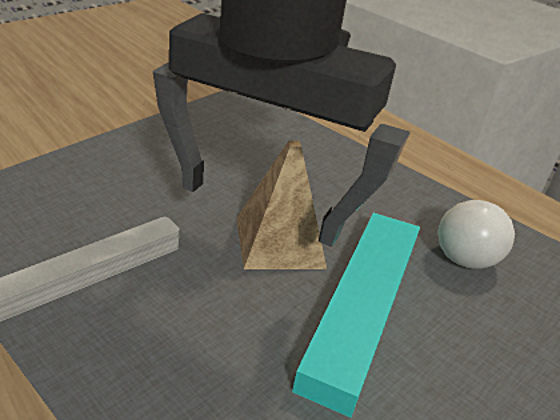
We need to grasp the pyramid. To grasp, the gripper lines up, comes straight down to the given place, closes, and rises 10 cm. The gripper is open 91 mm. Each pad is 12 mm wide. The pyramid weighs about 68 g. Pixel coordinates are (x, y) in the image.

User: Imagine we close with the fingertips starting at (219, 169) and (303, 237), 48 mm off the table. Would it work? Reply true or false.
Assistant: false
